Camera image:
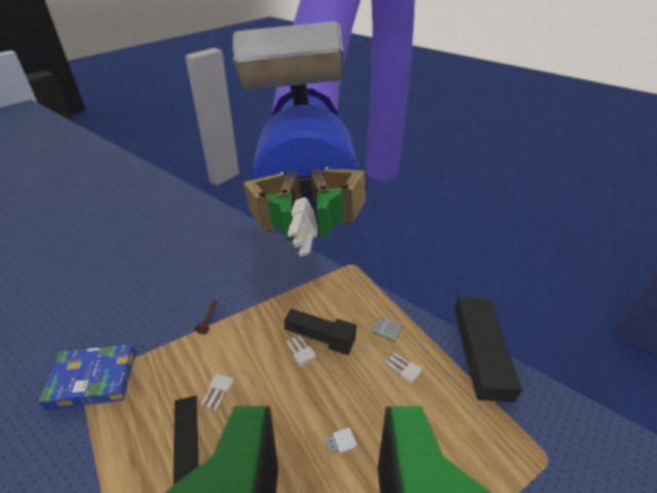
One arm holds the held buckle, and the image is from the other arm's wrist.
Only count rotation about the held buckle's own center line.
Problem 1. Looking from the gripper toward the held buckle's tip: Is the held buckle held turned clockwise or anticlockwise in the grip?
clockwise

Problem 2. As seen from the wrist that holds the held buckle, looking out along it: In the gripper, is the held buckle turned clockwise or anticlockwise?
clockwise

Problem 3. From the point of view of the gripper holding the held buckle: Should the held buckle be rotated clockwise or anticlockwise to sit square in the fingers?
anticlockwise

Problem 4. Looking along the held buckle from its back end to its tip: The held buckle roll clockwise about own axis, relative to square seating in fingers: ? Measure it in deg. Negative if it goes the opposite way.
18.9
